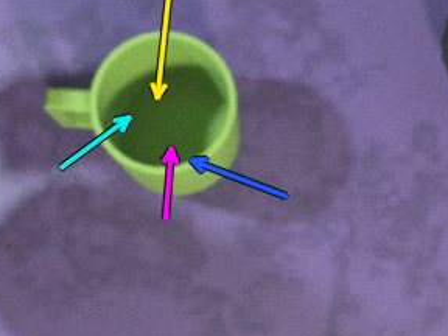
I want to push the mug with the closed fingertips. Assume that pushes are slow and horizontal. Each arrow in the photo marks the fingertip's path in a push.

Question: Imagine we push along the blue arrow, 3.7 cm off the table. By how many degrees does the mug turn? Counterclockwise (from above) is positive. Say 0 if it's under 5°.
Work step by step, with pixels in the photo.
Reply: The push goes from (285, 195) to (192, 160).
In the photo, it goes mostly left.
The center of mass is at (161, 120).
The push's line passes below the center of mass.
Pushing left, below the center of mass, turns it clockwise.
Answer: -26
